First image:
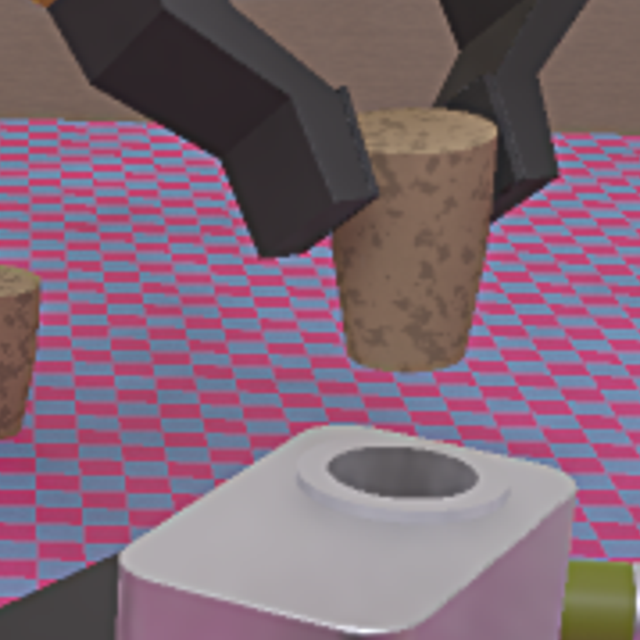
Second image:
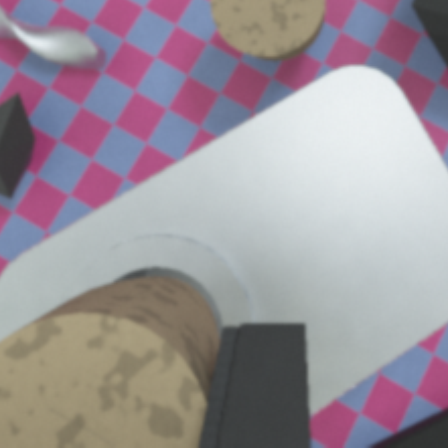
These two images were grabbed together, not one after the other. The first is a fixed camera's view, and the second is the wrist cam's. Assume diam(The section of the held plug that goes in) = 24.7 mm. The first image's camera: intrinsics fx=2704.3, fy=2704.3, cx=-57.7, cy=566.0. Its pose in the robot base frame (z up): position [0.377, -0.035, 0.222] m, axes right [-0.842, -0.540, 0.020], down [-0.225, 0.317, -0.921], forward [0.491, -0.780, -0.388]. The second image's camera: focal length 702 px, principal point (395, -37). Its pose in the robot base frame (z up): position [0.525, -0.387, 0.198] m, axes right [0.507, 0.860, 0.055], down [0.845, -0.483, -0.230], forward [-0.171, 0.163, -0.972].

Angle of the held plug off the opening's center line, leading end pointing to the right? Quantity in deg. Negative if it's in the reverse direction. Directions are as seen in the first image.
3
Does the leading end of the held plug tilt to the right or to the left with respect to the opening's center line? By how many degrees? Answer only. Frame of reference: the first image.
Right, 3 deg
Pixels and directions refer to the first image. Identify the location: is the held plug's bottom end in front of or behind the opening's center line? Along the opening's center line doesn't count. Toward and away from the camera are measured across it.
In front
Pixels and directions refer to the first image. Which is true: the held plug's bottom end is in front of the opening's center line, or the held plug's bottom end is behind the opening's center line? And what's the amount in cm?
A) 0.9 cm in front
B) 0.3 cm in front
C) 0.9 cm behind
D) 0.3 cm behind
A
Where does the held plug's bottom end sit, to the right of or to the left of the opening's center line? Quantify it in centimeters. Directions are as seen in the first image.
Left, 0.1 cm
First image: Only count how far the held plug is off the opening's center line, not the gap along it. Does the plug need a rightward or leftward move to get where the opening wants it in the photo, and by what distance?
Rightward, 1 mm
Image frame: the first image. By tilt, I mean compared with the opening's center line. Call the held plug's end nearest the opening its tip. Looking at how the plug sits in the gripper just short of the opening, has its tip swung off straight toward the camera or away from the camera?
Its tip has swung 3° away from the camera.
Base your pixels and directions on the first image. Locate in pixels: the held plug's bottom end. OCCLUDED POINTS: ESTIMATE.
(406, 352)
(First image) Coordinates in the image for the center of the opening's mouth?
(402, 472)
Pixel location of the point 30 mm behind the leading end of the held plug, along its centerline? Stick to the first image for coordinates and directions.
(411, 172)
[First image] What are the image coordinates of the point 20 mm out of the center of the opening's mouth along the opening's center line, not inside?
(413, 359)
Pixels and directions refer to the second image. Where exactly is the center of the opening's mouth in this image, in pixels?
(150, 344)
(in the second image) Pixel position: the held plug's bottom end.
(150, 346)
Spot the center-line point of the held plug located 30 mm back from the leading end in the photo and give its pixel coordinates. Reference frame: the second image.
(89, 435)
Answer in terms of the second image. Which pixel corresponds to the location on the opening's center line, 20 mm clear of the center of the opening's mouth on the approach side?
(111, 384)
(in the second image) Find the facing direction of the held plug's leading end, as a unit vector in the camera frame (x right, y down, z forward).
[-0.13, 0.23, 0.97]
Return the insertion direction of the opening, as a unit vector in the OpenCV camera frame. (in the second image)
[-0.05, 0.23, 0.97]
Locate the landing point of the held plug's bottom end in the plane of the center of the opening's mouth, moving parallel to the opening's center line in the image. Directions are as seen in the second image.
(189, 305)
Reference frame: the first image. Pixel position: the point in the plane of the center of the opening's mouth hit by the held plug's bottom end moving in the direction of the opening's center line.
(393, 489)
